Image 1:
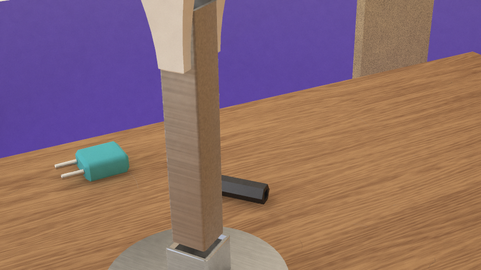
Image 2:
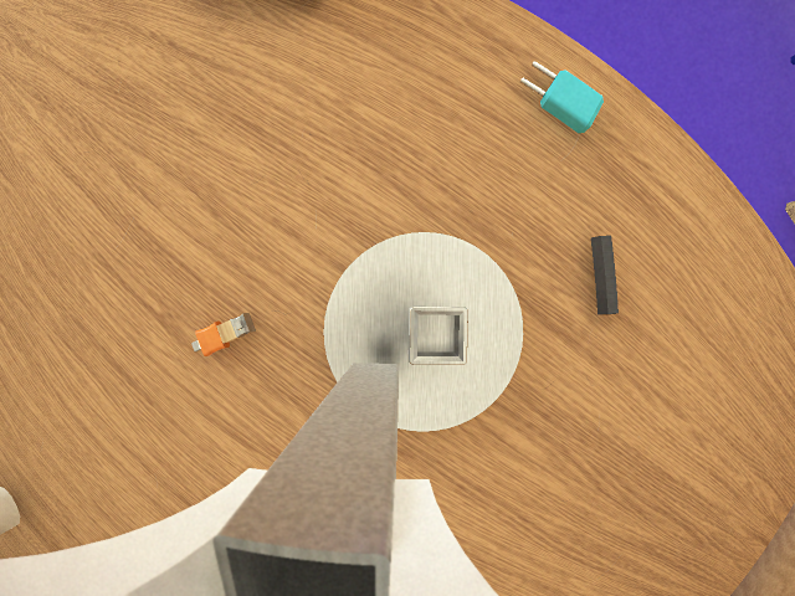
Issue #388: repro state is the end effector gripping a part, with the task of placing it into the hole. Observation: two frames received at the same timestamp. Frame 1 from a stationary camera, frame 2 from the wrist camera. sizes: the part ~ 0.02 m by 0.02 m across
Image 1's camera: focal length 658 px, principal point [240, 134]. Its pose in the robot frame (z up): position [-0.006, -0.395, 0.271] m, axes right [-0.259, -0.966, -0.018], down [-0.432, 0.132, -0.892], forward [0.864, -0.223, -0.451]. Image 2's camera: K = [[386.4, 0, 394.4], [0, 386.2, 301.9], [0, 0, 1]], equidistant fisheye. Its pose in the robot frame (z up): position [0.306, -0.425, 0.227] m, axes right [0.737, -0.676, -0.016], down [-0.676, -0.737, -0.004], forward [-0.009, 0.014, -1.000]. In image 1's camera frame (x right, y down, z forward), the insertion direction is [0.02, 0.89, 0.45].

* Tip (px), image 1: [198, 236]
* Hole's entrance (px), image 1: [198, 241]
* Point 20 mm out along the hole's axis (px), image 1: [196, 213]
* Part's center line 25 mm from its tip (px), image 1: [196, 195]
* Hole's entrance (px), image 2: [438, 336]
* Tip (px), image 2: [374, 386]
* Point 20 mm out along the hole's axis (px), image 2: [443, 339]
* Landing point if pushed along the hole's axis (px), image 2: [378, 374]

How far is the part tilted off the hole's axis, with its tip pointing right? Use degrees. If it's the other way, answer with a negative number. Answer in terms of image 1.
0

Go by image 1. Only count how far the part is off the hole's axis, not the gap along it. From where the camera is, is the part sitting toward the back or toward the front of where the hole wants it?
front

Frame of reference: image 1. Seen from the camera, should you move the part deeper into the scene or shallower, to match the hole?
Deeper

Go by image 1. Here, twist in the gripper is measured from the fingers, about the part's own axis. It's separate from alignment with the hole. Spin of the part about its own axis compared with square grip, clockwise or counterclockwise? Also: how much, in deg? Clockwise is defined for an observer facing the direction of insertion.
0°

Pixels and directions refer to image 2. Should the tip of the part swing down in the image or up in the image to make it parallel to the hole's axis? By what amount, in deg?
0°

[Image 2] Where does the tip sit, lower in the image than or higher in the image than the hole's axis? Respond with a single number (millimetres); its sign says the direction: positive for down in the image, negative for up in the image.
19
